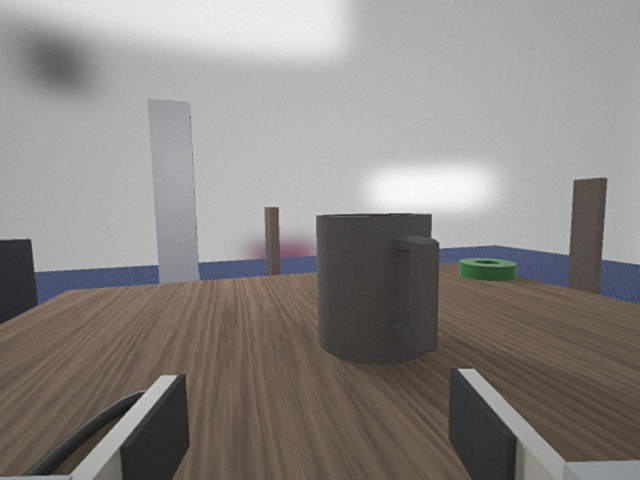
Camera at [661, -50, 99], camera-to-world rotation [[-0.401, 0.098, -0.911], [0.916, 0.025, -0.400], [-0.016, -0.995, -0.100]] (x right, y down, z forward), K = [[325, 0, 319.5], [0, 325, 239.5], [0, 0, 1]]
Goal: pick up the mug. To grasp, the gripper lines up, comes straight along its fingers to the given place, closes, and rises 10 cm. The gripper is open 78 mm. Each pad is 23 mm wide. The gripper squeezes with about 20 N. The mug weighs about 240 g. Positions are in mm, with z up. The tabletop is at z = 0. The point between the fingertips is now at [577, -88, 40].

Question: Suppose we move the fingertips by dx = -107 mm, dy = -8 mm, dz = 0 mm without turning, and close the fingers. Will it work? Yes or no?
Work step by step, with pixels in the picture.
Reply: Open fingertips: [314, 304] and [442, 302]
Their height above the table: 40 mm
Way in: clear.
The fingers overlap it by 24 mm from their tips.
Width at the pads: 12 mm
Once gripped, the pads press on it head-on.
Weight: about 240 g
Center of mass: [376, 288]
The pads can hold that.
Answer: Yes
